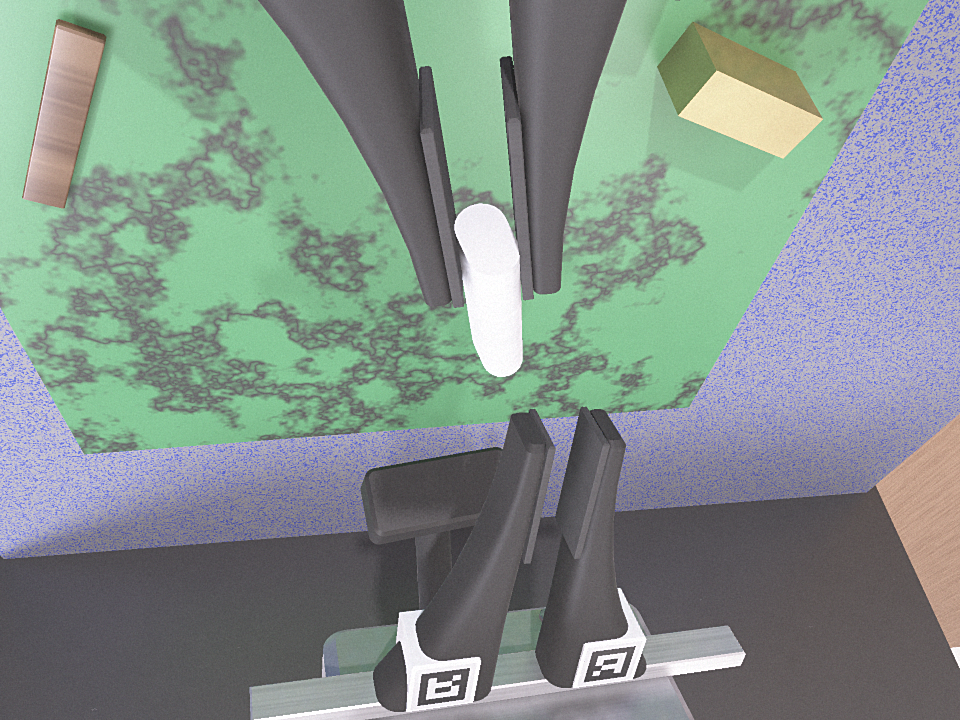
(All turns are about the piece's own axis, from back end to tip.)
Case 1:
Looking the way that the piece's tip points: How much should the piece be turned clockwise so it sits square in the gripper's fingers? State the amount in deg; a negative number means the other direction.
+18

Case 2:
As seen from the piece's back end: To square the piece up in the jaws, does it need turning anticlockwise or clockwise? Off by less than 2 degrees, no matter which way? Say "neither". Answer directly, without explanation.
Clockwise

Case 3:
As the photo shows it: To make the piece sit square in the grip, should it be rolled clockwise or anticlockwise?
Clockwise
